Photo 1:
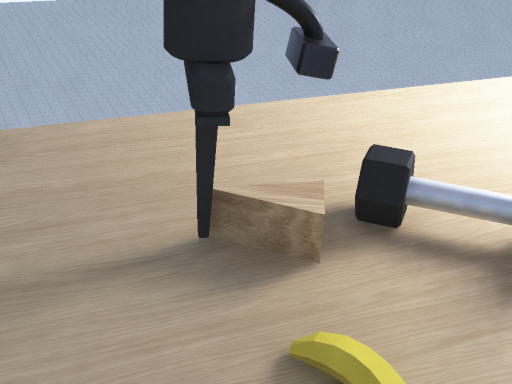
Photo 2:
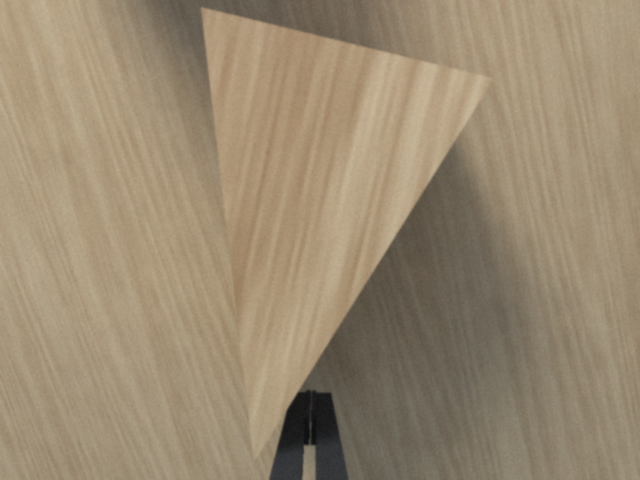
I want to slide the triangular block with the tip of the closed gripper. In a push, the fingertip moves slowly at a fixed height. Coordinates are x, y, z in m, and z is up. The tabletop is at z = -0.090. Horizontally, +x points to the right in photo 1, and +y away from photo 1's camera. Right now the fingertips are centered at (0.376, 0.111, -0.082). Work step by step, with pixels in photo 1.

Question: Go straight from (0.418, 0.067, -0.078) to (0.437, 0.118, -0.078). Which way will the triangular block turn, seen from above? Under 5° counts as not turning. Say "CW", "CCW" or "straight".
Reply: Center of mass: (283, 218)
Path: (256, 262) to (281, 229)
The line of the push goes through the center of mass.
That leaves almost no lever to turn it.
Answer: straight
